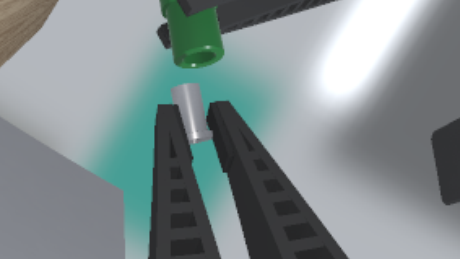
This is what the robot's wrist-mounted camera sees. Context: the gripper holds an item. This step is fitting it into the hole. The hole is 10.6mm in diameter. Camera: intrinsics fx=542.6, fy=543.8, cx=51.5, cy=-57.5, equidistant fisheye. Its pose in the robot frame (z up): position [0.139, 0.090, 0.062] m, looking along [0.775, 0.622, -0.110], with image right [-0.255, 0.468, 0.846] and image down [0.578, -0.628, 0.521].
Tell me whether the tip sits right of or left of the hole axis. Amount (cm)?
0.6 cm left
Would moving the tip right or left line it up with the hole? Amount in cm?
0.6 cm right
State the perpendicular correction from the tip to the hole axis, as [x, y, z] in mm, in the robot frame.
[3.3, 4.6, 7.7]
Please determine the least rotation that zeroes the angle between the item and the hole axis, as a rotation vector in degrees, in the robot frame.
[5, -3, -4]
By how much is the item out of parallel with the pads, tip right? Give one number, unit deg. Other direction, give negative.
-6
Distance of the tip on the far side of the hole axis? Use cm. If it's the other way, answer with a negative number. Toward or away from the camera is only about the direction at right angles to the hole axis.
-0.7
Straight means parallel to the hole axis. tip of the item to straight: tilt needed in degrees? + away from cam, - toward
+7°
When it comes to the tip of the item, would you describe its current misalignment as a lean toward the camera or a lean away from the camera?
Toward
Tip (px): (184, 87)
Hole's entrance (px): (199, 58)
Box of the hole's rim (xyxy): [183, 51, 215, 65]
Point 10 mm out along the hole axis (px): (204, 87)
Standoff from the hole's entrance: 1.1 cm
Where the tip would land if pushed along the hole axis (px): (179, 53)
